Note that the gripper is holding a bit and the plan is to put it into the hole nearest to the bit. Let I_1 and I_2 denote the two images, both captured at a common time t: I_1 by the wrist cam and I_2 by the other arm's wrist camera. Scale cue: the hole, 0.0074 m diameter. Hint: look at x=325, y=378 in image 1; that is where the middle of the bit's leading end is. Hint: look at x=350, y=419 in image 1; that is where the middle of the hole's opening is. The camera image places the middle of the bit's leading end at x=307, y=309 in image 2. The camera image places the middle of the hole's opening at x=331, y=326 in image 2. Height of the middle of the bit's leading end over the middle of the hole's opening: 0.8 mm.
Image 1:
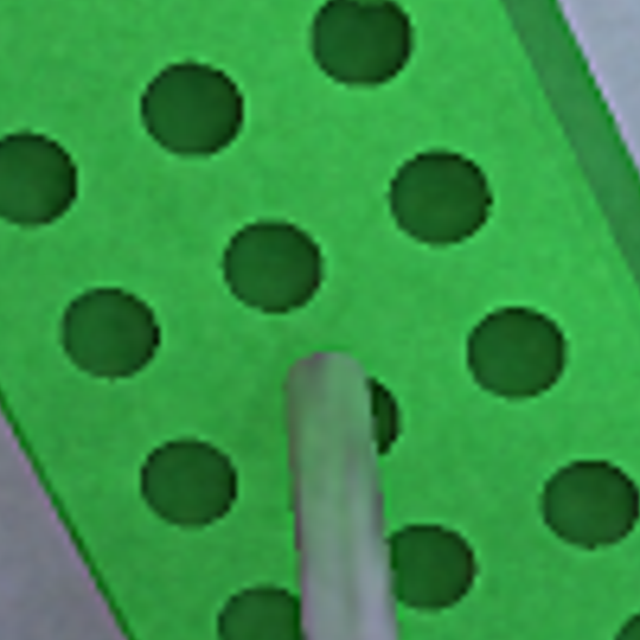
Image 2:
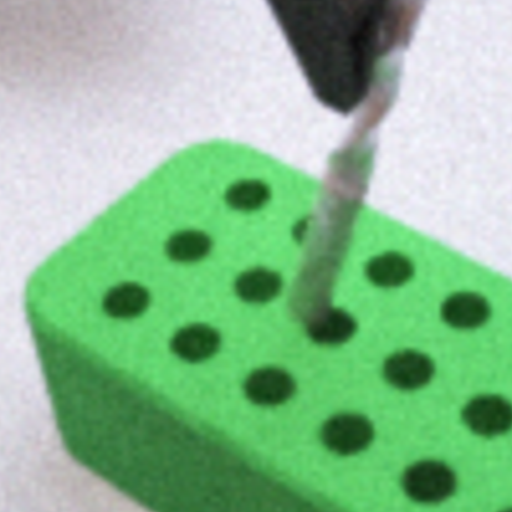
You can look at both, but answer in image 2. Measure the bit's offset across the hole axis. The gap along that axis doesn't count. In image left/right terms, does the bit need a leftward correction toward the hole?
No
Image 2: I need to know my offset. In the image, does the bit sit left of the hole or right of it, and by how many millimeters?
Left of it, 3 mm
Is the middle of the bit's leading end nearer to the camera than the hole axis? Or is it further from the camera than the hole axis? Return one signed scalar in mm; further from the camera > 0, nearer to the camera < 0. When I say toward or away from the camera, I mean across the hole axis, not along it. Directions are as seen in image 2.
3
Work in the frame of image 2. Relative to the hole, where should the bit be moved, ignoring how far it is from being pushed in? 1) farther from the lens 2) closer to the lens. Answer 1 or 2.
2
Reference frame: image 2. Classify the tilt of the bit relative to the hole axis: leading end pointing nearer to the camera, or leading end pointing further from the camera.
further
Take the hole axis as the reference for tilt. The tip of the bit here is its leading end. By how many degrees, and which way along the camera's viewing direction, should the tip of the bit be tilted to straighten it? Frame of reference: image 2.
10° toward the camera
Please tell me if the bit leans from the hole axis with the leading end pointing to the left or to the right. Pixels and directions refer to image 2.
left
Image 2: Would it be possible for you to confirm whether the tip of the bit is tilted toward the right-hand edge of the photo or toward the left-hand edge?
It is tilted toward the left-hand edge.
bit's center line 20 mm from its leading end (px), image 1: x=346, y=589
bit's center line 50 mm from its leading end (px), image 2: x=375, y=78
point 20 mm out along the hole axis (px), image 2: x=322, y=224
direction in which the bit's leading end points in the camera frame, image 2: [-0.19, 0.58, 0.79]
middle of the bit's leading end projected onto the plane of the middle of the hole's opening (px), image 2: x=307, y=313
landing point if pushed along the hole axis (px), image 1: x=325, y=372
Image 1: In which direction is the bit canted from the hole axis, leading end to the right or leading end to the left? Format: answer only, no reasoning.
left
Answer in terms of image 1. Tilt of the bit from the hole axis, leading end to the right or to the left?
left
